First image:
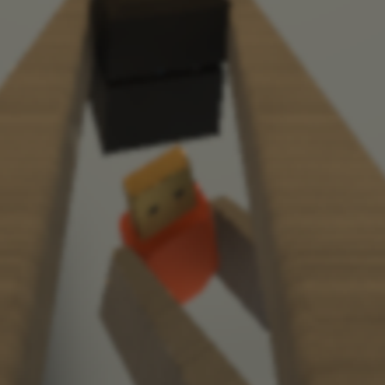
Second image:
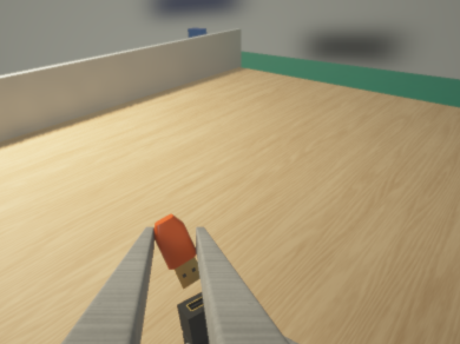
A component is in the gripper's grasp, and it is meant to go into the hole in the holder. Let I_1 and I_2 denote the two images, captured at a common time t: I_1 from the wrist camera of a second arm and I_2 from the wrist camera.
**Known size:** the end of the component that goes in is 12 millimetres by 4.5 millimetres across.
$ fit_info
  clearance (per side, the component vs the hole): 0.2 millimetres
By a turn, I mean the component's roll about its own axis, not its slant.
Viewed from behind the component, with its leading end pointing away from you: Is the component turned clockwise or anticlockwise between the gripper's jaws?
anticlockwise
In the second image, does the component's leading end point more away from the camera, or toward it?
away
